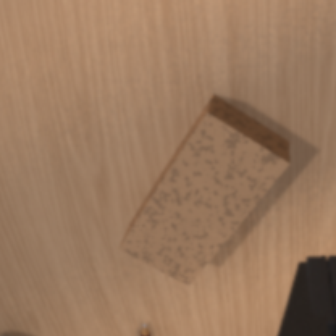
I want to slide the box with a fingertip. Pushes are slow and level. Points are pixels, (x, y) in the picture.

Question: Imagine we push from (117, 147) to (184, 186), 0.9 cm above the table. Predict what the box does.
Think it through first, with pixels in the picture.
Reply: In the picture, it goes mostly right.
The center of mass is at (199, 197). Projected to the push's height, it's at (200, 193).
The push's line passes through the center of mass.
Pushing right, through the center of mass, slides it with almost no turn.
Answer: It slides along with almost no turn.
